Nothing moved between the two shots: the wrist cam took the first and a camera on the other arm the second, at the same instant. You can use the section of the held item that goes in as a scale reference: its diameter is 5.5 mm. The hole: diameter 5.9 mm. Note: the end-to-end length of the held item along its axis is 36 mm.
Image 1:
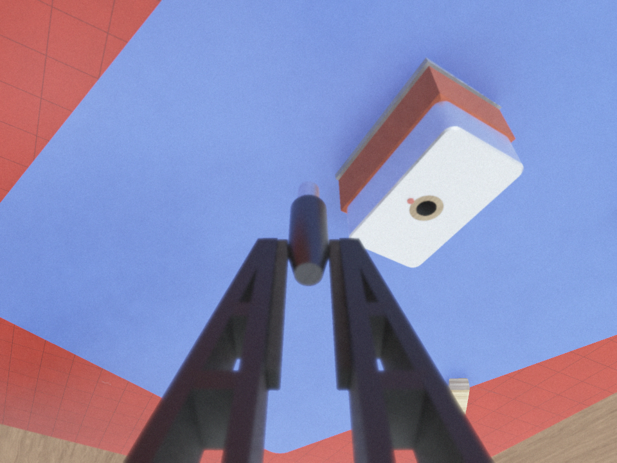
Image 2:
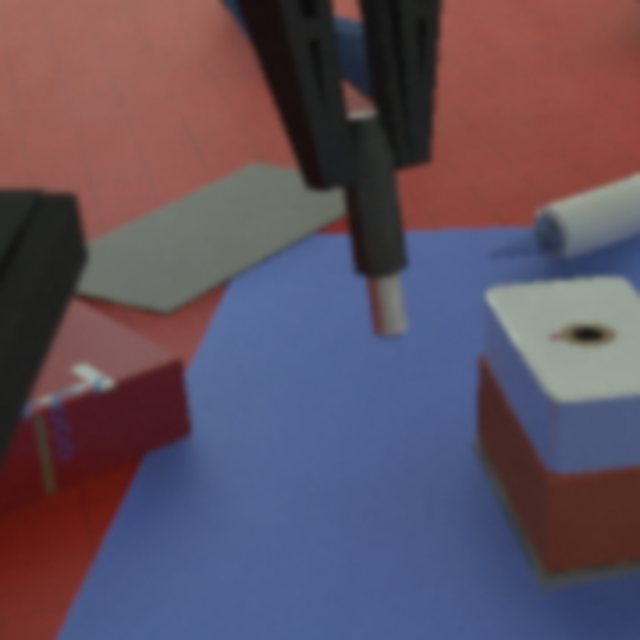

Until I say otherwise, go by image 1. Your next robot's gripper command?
Tilt the held item's back end 2.3° to the left and 11.4° further from the camera, pivoting on its tip. Shift the held item 31 mm to the right and 18 mm further from the camera. Then push it straight in.
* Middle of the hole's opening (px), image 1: (426, 208)
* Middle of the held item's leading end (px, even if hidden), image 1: (308, 189)
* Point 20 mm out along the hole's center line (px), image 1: (440, 260)
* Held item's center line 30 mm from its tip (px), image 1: (308, 257)
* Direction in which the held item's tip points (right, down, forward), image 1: [0.00, -0.54, 0.84]
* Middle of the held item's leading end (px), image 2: (391, 335)
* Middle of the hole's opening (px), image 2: (588, 334)
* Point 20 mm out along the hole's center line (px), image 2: (591, 224)
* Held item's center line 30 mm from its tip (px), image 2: (365, 151)
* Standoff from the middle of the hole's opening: 6 mm
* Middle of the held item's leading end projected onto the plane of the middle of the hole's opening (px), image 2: (391, 371)
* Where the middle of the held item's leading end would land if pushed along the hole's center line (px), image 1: (308, 174)

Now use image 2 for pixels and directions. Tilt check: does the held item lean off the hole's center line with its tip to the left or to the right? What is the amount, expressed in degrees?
Right, 8.0°
